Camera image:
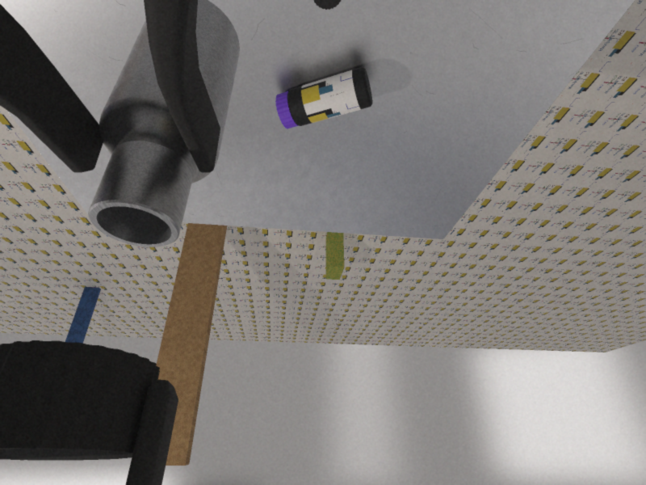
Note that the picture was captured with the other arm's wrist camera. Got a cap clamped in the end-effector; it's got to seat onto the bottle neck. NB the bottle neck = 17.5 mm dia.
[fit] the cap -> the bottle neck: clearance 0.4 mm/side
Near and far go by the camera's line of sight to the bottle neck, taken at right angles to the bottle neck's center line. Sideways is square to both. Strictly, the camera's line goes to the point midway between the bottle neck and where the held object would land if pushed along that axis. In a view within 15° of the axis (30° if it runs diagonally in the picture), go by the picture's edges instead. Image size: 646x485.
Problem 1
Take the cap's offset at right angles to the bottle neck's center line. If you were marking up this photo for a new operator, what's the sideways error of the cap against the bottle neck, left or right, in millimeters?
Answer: Left, 1.3 mm

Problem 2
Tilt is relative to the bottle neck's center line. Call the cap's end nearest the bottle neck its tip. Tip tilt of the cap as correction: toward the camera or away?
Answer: As correction, the tip should be tilted 3° toward the camera.

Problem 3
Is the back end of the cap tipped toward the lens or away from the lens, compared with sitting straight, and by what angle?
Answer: Toward the lens, 3°

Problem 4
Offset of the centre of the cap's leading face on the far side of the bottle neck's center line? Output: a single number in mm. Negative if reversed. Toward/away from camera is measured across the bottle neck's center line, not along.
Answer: -1.0

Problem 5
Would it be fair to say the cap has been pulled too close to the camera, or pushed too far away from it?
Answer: pulled
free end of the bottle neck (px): [135, 226]
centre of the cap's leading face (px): [81, 364]
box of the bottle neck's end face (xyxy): [87, 201, 179, 247]
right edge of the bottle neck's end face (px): [178, 238]
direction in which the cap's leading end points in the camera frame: [-0.03, -0.83, 0.56]

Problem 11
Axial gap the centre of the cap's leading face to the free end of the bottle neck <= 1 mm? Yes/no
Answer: no
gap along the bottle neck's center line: 28.4 mm
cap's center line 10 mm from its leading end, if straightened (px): [58, 432]
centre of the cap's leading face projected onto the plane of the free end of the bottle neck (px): [128, 222]
